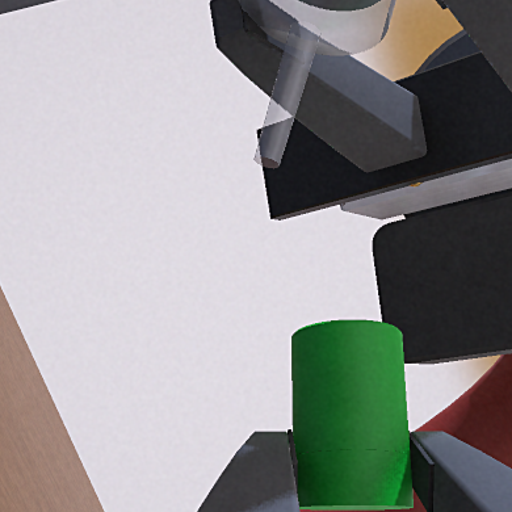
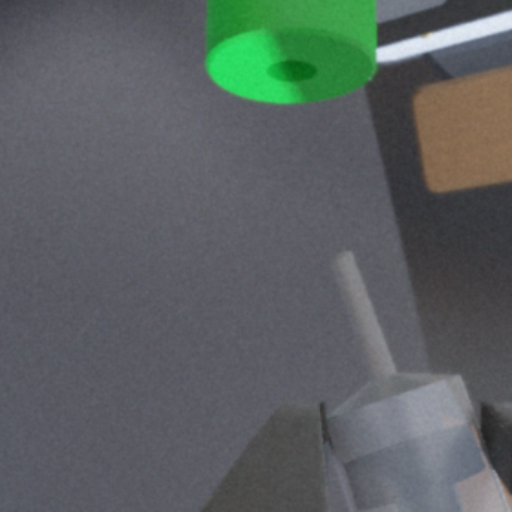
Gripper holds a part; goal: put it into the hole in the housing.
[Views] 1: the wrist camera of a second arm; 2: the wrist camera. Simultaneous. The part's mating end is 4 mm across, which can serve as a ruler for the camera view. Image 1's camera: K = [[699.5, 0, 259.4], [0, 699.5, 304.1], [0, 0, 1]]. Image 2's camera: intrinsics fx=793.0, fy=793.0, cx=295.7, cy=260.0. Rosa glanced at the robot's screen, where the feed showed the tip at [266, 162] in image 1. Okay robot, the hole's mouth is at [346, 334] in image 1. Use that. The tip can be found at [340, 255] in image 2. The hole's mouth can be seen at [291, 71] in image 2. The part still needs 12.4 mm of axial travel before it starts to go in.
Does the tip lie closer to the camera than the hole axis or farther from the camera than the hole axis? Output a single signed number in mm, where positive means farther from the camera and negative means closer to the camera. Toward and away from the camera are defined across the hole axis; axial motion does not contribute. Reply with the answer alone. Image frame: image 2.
34.5
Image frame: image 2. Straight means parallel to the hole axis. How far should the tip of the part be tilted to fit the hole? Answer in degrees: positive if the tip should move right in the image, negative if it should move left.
+18°
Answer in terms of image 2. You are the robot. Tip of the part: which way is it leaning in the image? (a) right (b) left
b
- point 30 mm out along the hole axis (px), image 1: [339, 168]
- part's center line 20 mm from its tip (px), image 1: [309, 17]
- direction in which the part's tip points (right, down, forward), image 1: [-0.27, 0.95, -0.17]
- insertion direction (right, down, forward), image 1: [0.00, 0.95, -0.32]
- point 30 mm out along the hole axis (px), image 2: [292, 365]
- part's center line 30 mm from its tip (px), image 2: [412, 462]
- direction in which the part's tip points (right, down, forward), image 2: [-0.31, -0.93, 0.21]
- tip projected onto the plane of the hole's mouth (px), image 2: [339, 171]
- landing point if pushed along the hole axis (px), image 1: [266, 257]
